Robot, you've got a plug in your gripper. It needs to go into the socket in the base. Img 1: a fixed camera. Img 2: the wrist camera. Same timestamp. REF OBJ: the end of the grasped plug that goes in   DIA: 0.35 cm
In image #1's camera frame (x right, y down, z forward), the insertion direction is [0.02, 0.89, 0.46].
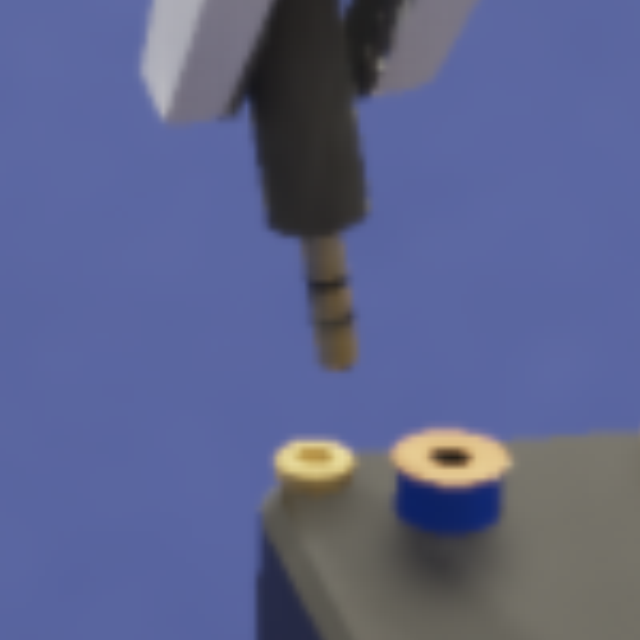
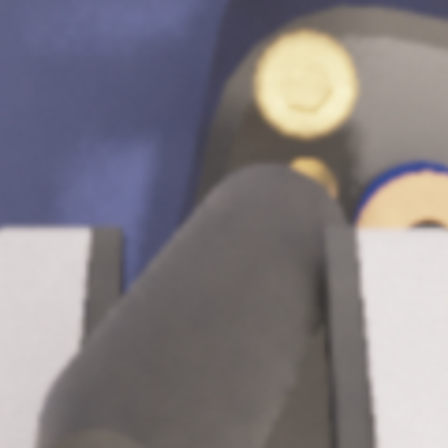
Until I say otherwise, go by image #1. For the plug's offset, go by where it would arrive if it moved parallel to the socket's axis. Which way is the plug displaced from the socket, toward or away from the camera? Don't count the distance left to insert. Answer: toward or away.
away
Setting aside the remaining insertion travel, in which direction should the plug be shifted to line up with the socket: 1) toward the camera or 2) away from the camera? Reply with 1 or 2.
1
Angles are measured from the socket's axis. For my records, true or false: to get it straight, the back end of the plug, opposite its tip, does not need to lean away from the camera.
False
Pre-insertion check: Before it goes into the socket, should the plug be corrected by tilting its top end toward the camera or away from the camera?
Its top end should be tilted 3° away from the camera.
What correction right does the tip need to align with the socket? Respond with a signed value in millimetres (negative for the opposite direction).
9
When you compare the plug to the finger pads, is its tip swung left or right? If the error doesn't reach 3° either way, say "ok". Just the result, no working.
Right
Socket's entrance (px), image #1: (450, 457)
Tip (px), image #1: (339, 364)
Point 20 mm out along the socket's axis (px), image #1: (461, 236)
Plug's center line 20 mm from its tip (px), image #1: (308, 148)
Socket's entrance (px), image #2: (428, 250)
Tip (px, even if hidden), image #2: (309, 188)
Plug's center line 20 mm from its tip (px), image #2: (254, 271)
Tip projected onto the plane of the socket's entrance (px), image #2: (305, 160)
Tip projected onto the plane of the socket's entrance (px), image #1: (336, 445)
